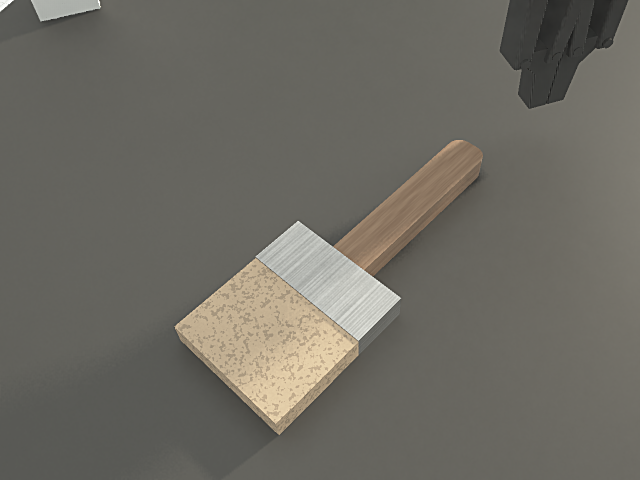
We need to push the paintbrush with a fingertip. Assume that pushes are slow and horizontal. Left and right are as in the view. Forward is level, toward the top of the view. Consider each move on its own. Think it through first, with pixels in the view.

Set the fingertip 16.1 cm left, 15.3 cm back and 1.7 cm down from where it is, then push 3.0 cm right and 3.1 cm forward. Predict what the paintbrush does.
Center of mass: (333, 279)
Path: (178, 422) to (260, 347)
The line of the push goes through the center of mass.
That leaves almost no lever to turn it.
Answer: It slides along with almost no turn.

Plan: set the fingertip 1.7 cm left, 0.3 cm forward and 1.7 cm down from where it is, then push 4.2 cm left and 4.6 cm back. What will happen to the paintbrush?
Center of mass: (333, 279)
Path: (497, 118) to (423, 190)
Looking along the push, its line passes 0.1 cm right of the center of mass.
That leaves almost no lever to turn it.
Answer: It slides along with almost no turn.

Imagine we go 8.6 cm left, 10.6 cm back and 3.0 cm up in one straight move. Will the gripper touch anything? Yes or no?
Path of the gripper's tip: (540, 96) to (373, 244)
Height above the table: 2.2 cm to 5.2 cm
Nothing is in the way.
Answer: No
